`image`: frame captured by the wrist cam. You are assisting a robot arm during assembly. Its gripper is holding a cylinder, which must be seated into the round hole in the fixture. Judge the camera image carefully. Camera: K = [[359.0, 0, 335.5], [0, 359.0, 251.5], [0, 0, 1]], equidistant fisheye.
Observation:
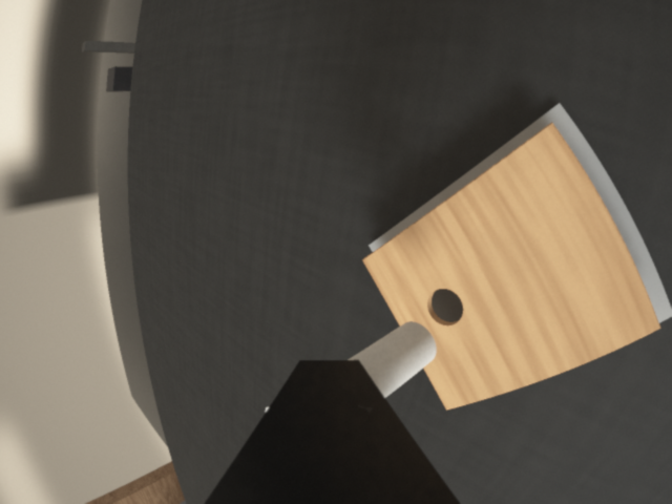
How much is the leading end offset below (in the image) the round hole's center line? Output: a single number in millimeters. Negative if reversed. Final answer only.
-2.1

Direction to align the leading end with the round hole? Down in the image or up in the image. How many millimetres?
down, 2.1 mm

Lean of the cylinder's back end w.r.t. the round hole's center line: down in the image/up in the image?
down

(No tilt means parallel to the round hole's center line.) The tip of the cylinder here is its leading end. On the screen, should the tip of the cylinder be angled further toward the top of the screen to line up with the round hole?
No

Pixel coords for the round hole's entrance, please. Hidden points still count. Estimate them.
[444, 307]

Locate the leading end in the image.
[417, 342]

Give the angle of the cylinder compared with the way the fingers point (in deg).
50.7°

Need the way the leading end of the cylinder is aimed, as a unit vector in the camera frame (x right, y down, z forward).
[0.75, -0.29, 0.59]

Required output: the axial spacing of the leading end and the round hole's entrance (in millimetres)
30.6 mm

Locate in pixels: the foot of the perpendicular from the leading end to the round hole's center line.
[401, 344]

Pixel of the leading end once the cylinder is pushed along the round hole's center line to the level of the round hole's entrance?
[458, 305]
